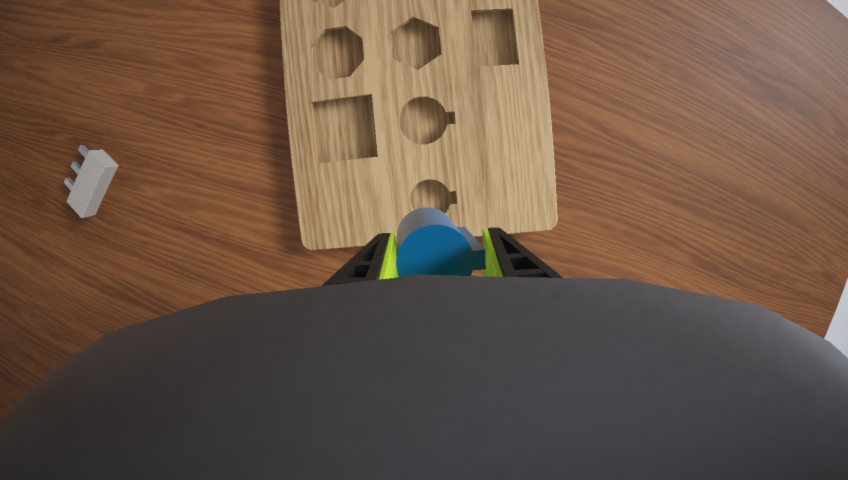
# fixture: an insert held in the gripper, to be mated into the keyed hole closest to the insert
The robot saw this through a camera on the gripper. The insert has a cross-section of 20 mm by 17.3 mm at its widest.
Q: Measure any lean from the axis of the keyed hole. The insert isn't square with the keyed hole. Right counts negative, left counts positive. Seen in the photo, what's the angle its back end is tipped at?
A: -5°
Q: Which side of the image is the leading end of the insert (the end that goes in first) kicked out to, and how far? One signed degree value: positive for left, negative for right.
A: 5°
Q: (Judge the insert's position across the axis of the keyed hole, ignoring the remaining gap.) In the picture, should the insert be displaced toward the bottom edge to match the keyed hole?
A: No
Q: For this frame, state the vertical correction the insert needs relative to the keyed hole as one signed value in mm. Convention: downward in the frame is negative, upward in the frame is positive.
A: +3 mm
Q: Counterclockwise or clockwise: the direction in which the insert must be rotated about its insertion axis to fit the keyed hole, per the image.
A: counterclockwise
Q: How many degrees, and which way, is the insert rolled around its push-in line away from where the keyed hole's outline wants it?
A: 2° clockwise.
